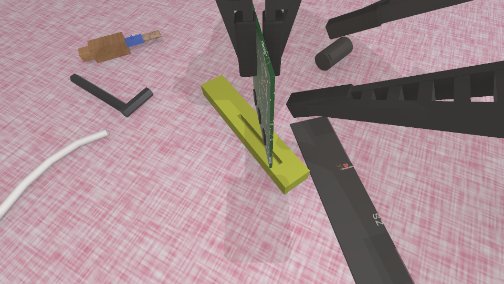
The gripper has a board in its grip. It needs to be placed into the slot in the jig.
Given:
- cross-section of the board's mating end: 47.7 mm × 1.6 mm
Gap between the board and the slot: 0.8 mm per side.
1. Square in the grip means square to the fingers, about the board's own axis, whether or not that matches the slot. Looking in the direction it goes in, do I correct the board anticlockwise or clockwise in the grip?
clockwise
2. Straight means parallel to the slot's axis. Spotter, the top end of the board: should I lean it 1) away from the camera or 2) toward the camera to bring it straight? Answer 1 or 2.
1
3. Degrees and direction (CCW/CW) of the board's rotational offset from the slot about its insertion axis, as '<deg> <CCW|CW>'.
25.0 CW
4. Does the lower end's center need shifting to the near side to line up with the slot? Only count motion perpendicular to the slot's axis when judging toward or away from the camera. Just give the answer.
no
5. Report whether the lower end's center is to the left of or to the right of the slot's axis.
right
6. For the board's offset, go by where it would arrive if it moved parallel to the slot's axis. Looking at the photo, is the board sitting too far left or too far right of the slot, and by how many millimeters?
Too far right, 2.8 mm
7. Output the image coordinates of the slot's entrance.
(258, 137)
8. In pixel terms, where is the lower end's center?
(262, 132)
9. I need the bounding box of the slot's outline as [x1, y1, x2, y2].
[236, 113, 282, 164]
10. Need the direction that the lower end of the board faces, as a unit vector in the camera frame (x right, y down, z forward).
[0.04, 0.52, 0.85]
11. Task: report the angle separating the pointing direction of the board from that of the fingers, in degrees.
2.2°
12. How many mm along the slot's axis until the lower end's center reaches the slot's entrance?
18.5 mm
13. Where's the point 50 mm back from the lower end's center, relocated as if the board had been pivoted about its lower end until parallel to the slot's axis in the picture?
(262, 67)
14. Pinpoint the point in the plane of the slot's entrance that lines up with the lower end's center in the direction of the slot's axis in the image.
(262, 148)
